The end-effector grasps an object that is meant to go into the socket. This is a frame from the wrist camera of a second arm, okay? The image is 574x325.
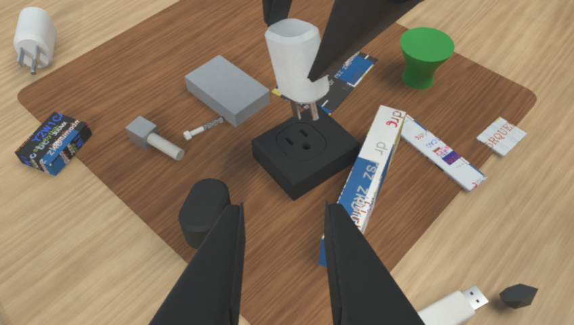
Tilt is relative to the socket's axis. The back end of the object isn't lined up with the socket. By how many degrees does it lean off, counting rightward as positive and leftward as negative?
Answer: -12.4°
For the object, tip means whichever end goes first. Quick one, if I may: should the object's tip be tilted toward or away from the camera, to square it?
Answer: Away
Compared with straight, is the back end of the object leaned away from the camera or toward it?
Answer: Away from the camera
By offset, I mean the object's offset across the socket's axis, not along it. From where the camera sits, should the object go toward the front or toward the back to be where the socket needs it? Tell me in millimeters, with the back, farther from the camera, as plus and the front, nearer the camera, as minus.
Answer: +3 mm
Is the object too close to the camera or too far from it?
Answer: Too close
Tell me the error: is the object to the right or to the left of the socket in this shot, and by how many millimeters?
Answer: To the right, 5 millimeters
